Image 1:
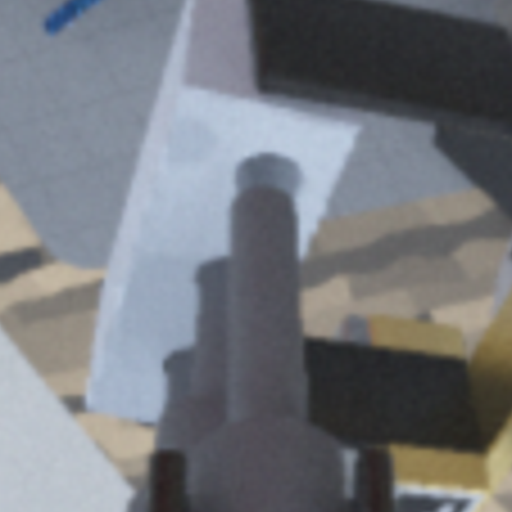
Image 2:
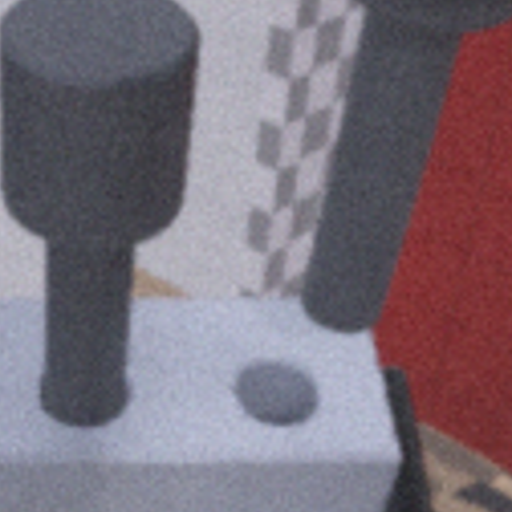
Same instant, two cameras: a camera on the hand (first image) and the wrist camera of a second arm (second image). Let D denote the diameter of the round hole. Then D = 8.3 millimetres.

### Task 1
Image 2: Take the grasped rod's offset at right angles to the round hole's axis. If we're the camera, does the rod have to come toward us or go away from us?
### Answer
toward us
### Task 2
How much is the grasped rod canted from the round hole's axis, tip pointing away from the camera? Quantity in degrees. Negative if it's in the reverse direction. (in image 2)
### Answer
2.2
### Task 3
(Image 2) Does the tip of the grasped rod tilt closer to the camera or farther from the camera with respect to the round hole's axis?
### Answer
Farther
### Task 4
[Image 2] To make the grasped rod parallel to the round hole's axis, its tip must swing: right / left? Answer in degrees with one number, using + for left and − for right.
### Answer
-1.3
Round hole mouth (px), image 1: (267, 180)
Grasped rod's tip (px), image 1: (263, 210)
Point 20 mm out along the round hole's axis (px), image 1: (262, 300)
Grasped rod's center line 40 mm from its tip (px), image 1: (268, 500)
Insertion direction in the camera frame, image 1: [0.05, -0.80, 0.59]
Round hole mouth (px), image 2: (277, 390)
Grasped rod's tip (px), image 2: (341, 302)
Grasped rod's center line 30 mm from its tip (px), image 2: (410, 35)
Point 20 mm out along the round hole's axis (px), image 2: (309, 235)
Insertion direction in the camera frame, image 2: [0.00, 0.67, 0.74]
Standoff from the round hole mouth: 0.0105 m
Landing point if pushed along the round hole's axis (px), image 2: (322, 379)
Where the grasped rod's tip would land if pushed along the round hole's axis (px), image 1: (266, 150)
